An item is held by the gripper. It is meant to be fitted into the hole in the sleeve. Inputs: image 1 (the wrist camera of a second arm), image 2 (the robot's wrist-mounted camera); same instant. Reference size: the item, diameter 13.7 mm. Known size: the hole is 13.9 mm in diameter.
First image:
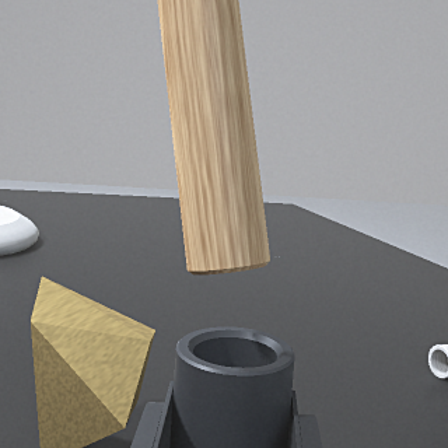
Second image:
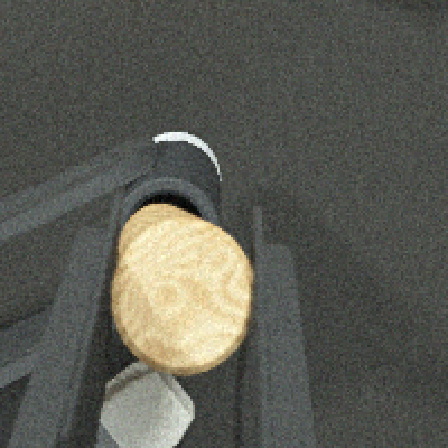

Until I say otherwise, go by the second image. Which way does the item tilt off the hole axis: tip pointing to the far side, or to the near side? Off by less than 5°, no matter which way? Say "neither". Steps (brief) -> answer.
If it were straight, the item would be seen about 18° from end-on
It's seen about 3° from end-on
Its rear end leans 18 - 3 = 15° to the near side, so its tip points to the far side
Answer: Far side
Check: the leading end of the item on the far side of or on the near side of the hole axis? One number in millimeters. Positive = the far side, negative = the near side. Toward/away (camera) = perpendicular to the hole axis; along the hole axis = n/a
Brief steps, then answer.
The second image: tip at [159, 246], hole at [167, 233]
The first image: tip at [229, 269], hole at [235, 347]
Let g be the gap along the axis, d the offset away from the second image's camera, and s the offset to the right in the second image
s ≈ -0.9 mm
In the second image it looks 2.2 mm out along the axis: 0.29 g + 0.96 d + 0.01 s = 2.2
In the first image it looks 12.1 mm out along the axis: 0.93 g - 0.21 d + 0.3 s = 12.1
Solving: g = 12.9 mm, d = -1.6 mm
Answer: -1.6
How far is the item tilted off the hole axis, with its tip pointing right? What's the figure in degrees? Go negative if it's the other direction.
-2
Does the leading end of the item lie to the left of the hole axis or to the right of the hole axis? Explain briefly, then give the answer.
Tip at [159, 246], hole at [167, 233]
Gap along the axis ≈ 13.0 mm
Pushed straight in, it lands at [163, 223]
Its miss has a component of 5.2 px left
Scale that way ≈ 5.47 px/mm
Offset = 5.2 / 5.47 = 1.0 mm
Answer: Left
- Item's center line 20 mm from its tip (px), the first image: [215, 148]
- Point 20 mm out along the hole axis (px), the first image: [244, 228]
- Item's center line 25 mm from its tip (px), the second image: [164, 255]
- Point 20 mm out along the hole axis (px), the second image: [161, 271]
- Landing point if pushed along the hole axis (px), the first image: [224, 346]
